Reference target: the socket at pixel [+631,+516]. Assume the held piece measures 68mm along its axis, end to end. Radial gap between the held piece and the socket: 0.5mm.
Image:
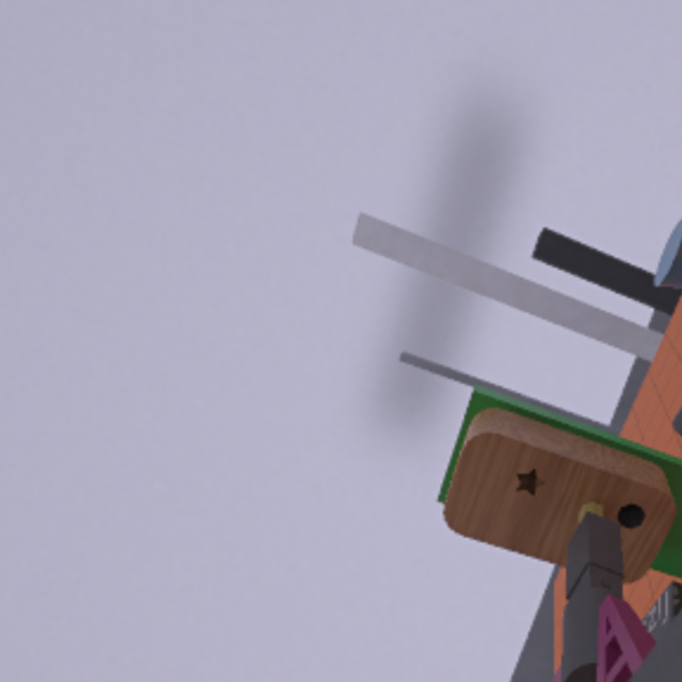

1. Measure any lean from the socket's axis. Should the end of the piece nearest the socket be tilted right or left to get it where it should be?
left
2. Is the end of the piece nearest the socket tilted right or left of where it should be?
right
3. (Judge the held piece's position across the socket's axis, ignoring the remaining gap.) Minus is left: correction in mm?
10.8 mm
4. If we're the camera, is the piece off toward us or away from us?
toward us
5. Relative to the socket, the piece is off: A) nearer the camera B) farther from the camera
A
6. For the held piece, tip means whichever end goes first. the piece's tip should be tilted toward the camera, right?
no
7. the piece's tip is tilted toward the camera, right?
yes
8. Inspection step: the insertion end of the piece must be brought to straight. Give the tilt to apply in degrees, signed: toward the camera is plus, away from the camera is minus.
-3°
